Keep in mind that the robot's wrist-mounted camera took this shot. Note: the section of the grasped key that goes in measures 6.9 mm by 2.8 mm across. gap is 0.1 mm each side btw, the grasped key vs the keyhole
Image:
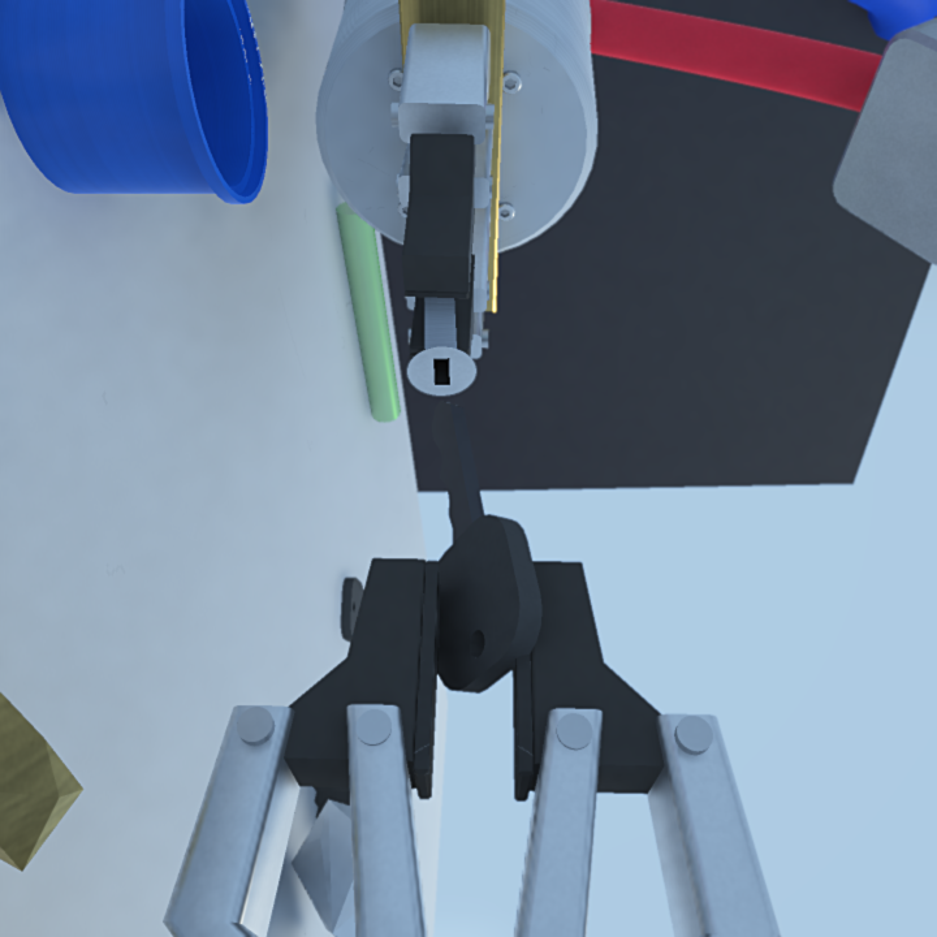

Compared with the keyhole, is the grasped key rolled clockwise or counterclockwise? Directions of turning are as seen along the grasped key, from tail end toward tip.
clockwise

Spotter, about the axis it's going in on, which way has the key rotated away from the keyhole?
Clockwise

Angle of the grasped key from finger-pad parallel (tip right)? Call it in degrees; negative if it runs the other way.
-9.8

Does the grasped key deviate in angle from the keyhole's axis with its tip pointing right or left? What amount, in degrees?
left, 6.2°

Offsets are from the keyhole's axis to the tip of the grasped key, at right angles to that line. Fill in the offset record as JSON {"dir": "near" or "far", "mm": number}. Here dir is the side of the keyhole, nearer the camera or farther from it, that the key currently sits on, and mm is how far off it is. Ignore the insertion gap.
{"dir": "near", "mm": 0.8}

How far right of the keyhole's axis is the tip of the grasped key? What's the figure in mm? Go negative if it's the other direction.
0.3

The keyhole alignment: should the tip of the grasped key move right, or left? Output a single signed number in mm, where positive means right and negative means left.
-0.3

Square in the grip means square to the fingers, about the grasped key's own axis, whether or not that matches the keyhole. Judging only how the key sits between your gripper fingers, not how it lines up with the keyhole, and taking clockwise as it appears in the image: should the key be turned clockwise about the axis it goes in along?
No

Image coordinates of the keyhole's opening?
(441, 371)

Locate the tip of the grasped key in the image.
(444, 406)

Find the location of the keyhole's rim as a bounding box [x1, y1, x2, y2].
[433, 357, 450, 385]

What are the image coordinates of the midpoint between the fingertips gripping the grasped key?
(476, 580)

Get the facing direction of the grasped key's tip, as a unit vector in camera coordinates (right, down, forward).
[-0.15, -0.78, 0.61]

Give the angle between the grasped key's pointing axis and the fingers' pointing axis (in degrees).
9.8°

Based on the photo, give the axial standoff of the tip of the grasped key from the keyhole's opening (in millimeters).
9.3 mm

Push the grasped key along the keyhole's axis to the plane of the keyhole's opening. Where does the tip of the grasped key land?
(443, 368)

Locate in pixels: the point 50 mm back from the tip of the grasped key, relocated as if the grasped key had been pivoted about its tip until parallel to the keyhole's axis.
(453, 668)
